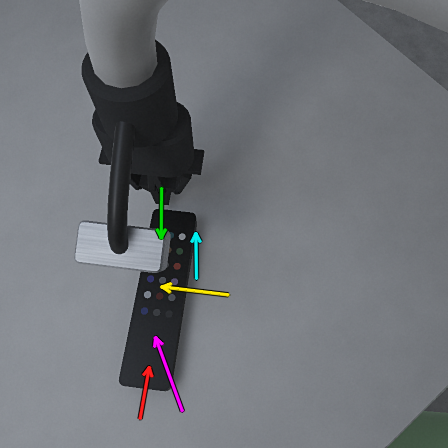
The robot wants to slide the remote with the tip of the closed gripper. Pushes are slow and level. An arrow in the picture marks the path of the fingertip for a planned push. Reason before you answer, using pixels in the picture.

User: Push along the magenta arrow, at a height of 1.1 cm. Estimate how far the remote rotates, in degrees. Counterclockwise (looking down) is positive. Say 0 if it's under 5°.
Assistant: Center of mass: (161, 294)
Path: (182, 410) to (155, 337)
Looking along the push, its line passes 2.0 cm left of the center of mass.
Pushing on the left turns it clockwise.
Answer: -18
